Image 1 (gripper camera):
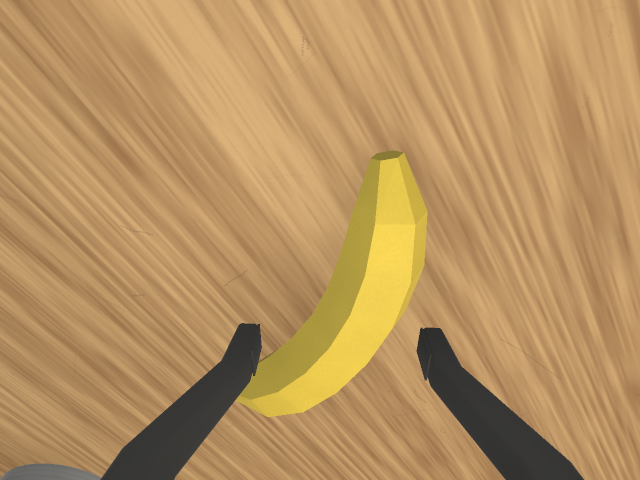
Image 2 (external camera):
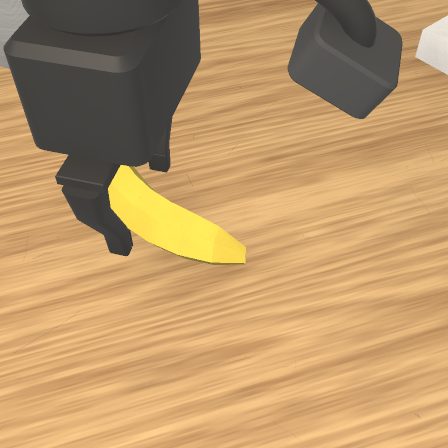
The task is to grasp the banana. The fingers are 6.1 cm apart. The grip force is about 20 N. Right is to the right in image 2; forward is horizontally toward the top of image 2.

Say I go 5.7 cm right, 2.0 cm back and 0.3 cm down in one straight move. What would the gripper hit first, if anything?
Nothing
